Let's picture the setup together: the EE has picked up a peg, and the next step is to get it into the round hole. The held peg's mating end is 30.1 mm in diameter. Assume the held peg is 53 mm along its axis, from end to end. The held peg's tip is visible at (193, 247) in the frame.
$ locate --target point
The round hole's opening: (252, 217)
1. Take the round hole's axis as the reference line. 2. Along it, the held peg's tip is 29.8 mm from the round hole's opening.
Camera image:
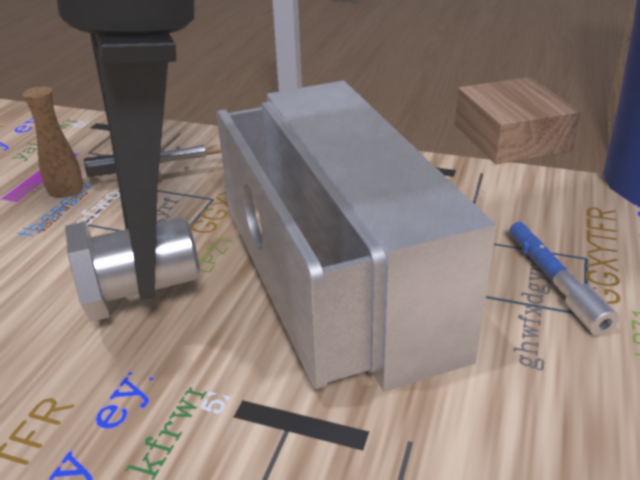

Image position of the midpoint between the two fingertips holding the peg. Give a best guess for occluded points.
(140, 271)

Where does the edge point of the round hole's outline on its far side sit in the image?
(247, 218)

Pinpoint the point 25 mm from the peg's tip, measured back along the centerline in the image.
(140, 259)

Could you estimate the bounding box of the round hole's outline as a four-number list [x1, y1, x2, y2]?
[243, 183, 262, 250]

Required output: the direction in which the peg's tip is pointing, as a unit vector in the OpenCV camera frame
[0.94, -0.23, 0.26]

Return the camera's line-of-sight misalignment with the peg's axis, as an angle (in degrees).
85

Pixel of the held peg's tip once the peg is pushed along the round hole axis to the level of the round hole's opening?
(254, 233)

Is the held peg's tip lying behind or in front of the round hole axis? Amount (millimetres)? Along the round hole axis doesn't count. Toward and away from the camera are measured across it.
Can't tell exactly from this view: probably between 3 mm in front and 9 mm behind. A closer look or another angle would help.

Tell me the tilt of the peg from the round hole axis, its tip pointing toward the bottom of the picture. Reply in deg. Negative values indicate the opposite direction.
0

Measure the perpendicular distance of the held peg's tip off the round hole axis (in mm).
9
